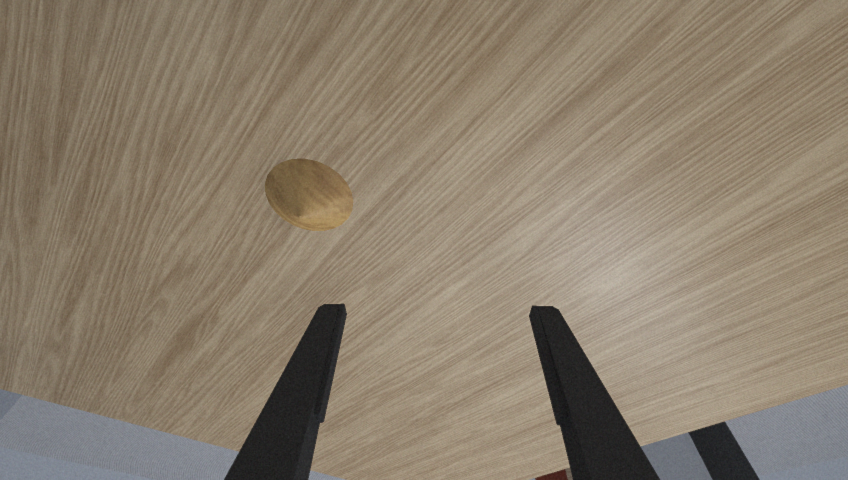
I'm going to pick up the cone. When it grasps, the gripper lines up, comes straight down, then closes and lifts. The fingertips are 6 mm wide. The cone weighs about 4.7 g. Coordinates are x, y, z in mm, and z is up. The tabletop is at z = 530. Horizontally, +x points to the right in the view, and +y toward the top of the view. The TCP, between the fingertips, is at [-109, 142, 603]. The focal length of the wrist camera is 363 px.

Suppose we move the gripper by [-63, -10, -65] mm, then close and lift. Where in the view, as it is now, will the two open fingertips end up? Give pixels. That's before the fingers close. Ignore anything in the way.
[242, 212] and [366, 213]

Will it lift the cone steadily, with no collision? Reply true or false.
false
